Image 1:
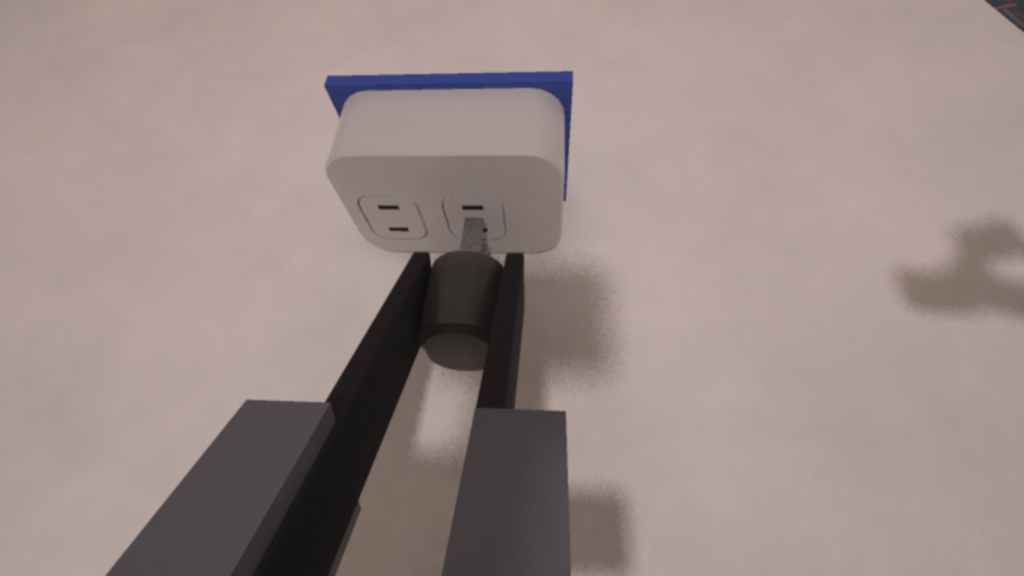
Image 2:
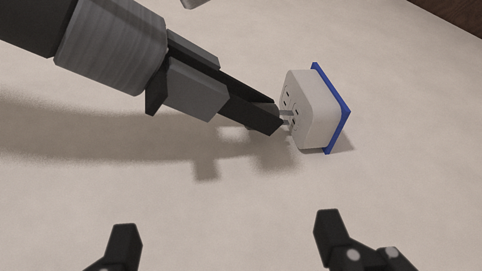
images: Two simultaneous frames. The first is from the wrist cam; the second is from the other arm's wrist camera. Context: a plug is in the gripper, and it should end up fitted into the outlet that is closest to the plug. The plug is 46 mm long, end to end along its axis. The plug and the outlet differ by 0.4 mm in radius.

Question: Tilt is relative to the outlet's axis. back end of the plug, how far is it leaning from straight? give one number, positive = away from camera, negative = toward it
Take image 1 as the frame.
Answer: -6°
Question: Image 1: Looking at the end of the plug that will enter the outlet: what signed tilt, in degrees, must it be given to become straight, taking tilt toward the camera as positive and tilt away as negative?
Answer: 6°
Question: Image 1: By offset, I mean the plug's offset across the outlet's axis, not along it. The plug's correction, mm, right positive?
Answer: -1 mm
